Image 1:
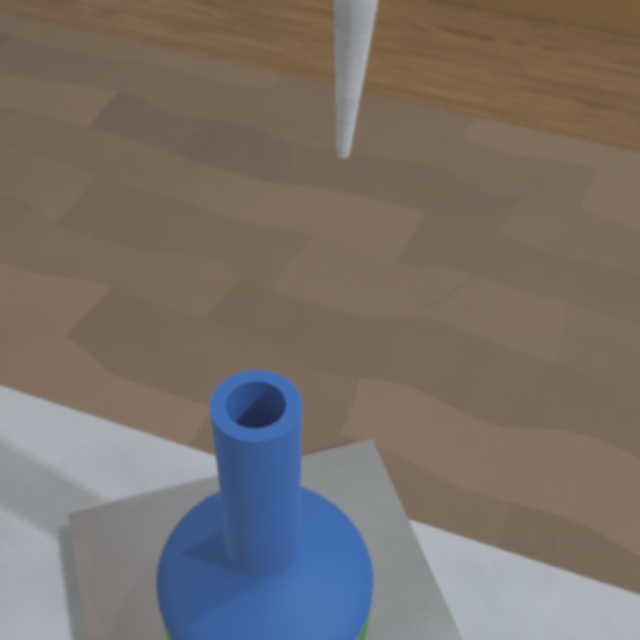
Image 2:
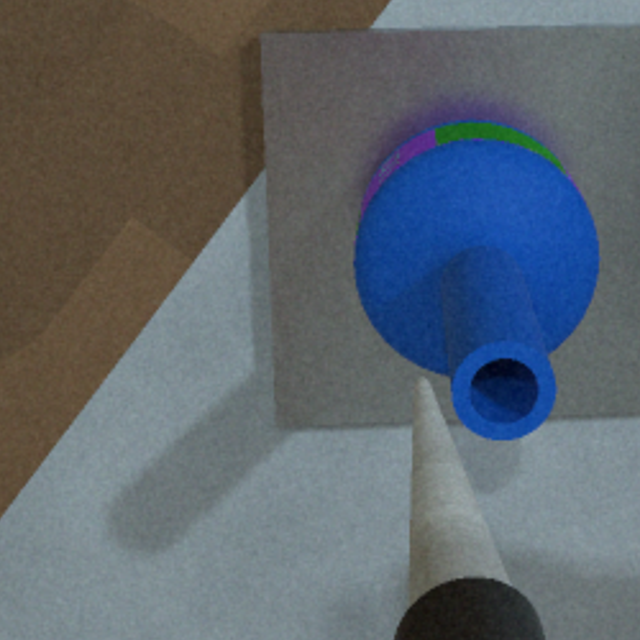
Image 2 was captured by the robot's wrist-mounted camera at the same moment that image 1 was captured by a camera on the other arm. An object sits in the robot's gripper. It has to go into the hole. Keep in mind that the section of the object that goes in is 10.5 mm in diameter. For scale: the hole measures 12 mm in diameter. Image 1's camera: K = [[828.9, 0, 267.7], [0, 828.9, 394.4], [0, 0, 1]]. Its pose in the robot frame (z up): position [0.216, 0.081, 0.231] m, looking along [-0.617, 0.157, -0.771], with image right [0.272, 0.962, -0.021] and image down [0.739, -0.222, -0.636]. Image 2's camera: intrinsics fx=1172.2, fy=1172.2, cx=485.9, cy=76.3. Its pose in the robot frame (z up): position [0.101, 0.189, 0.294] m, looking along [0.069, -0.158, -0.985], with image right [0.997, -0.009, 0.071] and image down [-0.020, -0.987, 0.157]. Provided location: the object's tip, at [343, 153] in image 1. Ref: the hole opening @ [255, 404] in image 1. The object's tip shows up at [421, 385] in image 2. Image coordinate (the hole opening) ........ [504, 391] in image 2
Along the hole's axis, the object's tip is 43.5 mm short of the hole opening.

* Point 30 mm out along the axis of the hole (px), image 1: [249, 292]
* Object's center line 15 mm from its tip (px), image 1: [349, 74]
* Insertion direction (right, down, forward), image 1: [0.02, 0.64, 0.77]
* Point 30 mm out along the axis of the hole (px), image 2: [521, 477]
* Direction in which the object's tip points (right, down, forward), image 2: [-0.13, -0.15, 0.98]
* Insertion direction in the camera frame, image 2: [-0.07, -0.16, 0.98]
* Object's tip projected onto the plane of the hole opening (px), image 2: [417, 277]
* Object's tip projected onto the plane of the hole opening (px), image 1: [333, 331]
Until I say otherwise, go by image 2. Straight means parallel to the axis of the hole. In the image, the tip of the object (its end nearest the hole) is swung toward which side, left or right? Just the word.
left
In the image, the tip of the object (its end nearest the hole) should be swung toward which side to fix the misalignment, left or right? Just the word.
right
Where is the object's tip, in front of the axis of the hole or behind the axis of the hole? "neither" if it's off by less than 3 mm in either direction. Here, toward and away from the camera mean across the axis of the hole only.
In front
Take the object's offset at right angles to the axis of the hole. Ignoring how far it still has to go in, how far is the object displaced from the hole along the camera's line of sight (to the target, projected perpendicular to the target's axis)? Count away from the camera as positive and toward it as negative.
-22.4 mm
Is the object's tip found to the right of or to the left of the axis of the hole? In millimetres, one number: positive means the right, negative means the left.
-12.0
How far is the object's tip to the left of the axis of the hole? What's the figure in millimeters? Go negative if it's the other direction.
+12.0
